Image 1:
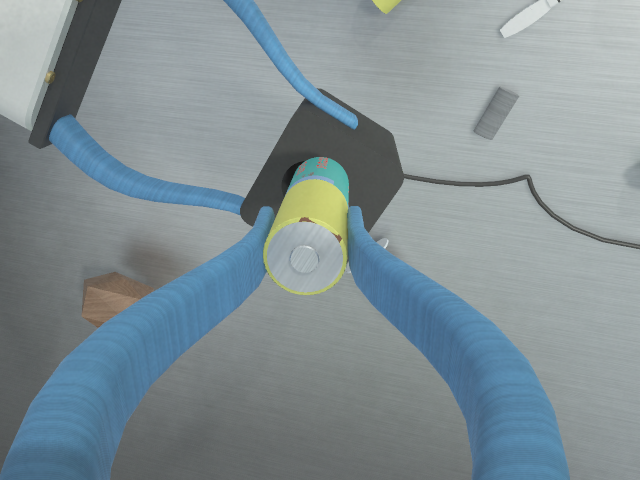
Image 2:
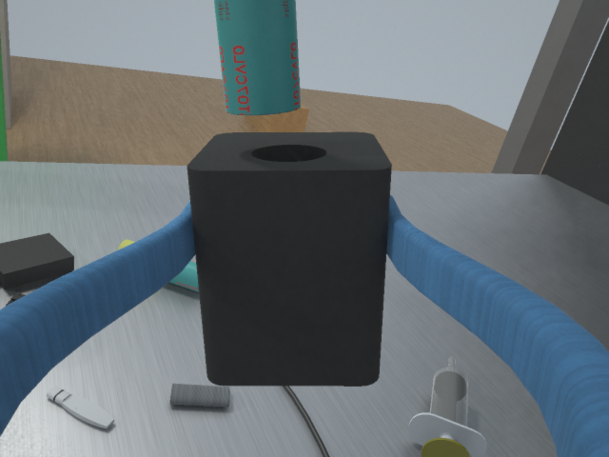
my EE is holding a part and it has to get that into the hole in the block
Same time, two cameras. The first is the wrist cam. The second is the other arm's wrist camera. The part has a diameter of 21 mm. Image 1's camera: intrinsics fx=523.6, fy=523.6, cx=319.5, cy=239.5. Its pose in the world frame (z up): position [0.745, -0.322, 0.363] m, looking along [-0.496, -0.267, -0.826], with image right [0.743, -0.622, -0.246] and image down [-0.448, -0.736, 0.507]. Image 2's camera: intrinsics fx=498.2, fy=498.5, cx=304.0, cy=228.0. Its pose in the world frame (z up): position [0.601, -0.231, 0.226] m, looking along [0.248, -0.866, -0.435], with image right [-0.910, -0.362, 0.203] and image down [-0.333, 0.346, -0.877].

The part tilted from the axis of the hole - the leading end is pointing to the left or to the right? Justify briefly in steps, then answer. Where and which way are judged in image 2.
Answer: Leading end at (263, 109)
20 mm back along its center line: (257, 33)
If it were straight, that would be at (260, 33)
The difference has a component of 3.2 px to the left
At about 3.78 px/mm, that's 3.2 / 3.78 = 0.8 mm
Its tail end leans asin(0.8 / 20) = 2° that way, so its leading end points to the right
So: Right
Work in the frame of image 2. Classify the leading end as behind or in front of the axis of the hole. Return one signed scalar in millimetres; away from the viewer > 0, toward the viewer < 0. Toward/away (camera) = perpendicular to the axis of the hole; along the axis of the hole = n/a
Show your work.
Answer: Image 2: leading end at (263, 109), hole at (289, 152)
Image 1: leading end at (320, 184), hole at (308, 187)
Let g be the gap along the axis, d the offset away from image 2's camera, and s the offset to the right in image 2
s ≈ -6.9 mm
In image 2 it looks 11.9 mm out along the axis: 0.97 g + 0.22 d + 0.01 s = 11.9
In image 1 it looks 4.1 mm across the axis (right is positive): 0.98 d - 0.17 s = 4.1
Solving: g = 11.7 mm, d = 3.0 mm
So: 3.0
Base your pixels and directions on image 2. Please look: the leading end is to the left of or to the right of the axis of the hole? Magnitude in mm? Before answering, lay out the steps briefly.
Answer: Leading end at (263, 109), hole at (289, 152)
Gap along the axis ≈ 11.6 mm
Pushed straight in, it lands at (265, 150)
Its miss has a component of 24.1 px to the left
Scale that way ≈ 3.5 px/mm
Offset = 24.1 / 3.5 = 6.9 mm
So: 6.9 mm left
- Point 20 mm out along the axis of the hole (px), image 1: (303, 203)
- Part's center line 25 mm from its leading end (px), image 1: (316, 204)
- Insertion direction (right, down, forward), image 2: [0.01, 0.93, 0.37]
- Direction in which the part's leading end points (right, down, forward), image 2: [0.05, 0.93, 0.37]
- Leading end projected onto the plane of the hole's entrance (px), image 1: (322, 175)
